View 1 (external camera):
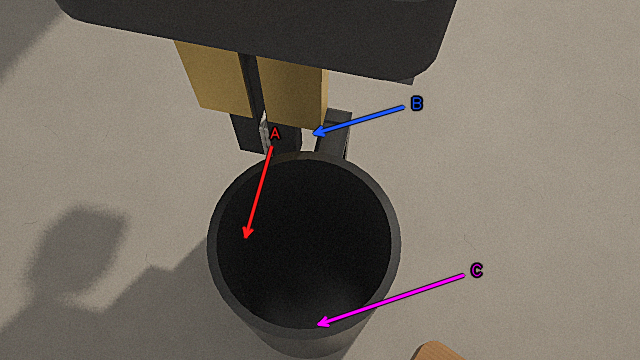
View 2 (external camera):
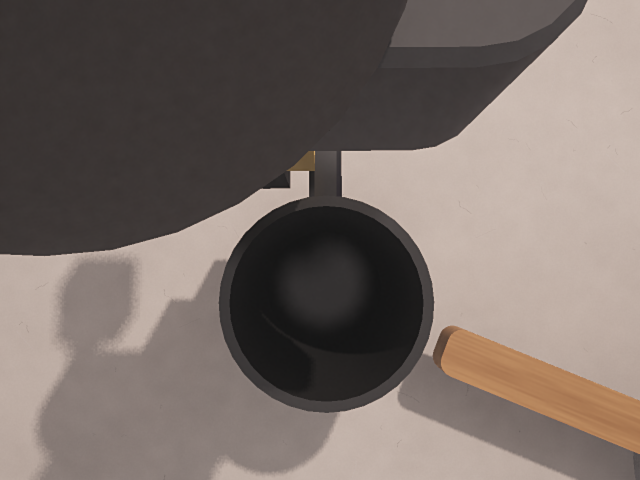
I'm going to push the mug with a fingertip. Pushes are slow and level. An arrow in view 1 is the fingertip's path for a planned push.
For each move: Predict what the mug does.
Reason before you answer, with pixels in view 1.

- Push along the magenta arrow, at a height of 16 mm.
Center of mass: (310, 258)
Path: (463, 275) to (319, 324)
Looking along the push, its line passes 26 mm left of the center of mass.
Pushing on the left turns it clockwise.
Answer: It slides, and turns clockwise by about 55° (seen from above).
